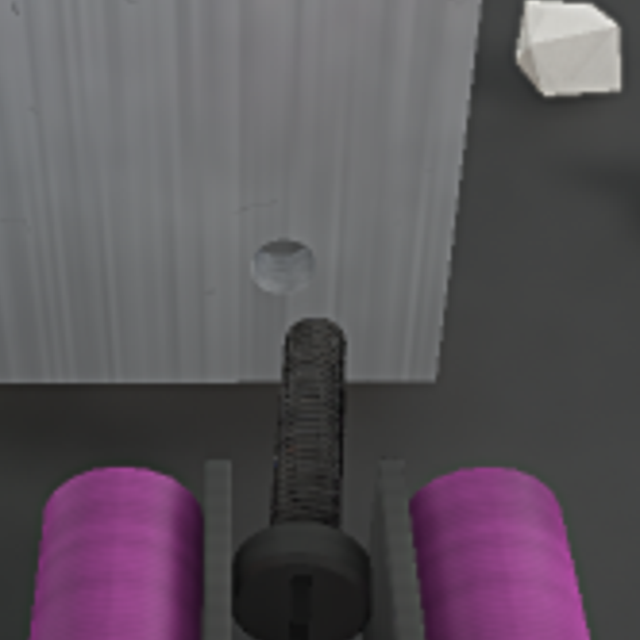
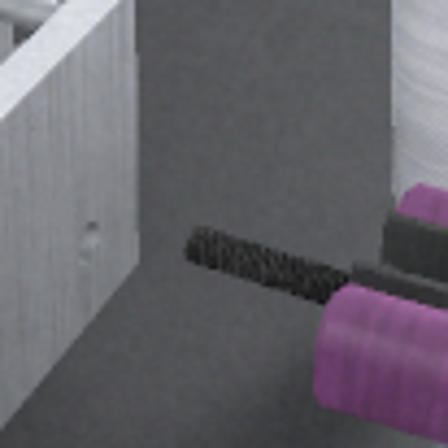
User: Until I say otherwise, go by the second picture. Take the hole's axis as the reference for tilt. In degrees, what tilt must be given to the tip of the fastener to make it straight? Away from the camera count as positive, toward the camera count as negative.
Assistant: -5°
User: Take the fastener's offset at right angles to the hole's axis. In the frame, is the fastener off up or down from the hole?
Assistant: up
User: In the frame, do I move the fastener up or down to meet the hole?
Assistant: down
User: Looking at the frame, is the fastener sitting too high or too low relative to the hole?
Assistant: Too high
